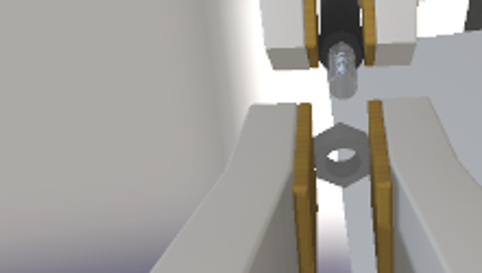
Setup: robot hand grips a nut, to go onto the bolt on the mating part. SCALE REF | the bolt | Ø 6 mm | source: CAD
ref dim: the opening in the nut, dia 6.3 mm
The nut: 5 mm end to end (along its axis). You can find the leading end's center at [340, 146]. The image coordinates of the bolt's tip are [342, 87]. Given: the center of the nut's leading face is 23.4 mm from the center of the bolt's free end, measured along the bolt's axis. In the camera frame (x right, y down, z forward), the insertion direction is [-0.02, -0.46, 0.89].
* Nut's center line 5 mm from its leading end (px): [343, 163]
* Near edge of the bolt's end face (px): [342, 73]
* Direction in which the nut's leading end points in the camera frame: [-0.08, -0.57, 0.82]
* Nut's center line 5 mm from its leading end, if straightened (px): [341, 159]
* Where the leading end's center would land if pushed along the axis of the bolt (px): [339, 93]
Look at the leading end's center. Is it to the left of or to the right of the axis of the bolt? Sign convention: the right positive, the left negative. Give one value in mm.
-1
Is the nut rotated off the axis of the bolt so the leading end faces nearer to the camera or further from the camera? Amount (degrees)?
Nearer, 7.6°
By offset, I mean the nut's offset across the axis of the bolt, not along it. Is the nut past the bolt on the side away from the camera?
Yes
